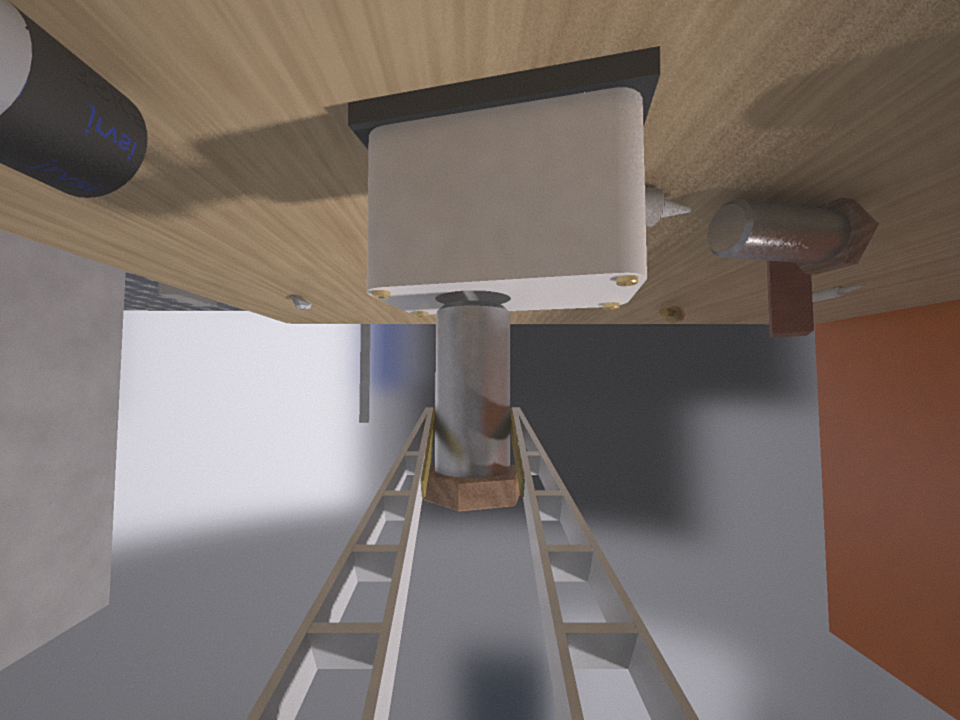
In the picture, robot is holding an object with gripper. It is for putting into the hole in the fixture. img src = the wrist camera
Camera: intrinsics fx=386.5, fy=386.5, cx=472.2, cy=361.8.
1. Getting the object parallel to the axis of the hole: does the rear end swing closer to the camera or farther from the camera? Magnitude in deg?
Farther, 0.2 degrees
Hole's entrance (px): [473, 299]
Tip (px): [473, 307]
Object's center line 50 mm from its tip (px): [472, 456]
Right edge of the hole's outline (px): [510, 299]
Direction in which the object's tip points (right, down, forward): [0.00, -1.00, 0.06]
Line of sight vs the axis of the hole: 77.6 degrees
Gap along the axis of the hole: 2.7 mm
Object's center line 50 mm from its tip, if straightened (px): [473, 456]
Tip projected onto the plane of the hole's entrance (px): [473, 299]
